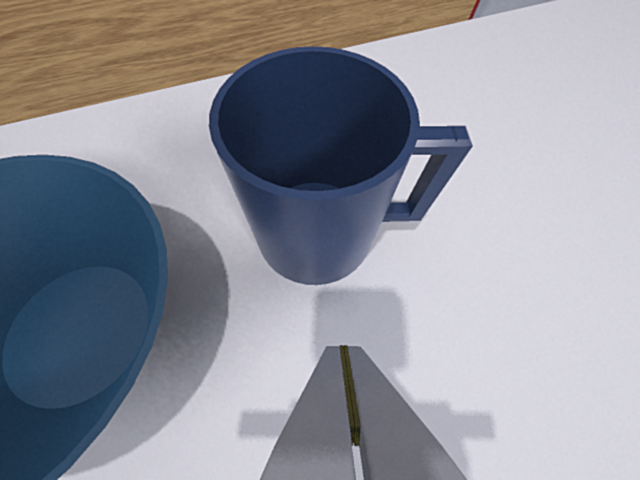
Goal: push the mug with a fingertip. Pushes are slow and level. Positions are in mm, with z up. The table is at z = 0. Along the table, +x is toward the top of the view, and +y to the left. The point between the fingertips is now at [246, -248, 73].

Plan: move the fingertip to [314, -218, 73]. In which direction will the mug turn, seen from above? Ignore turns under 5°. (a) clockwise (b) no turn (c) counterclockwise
a
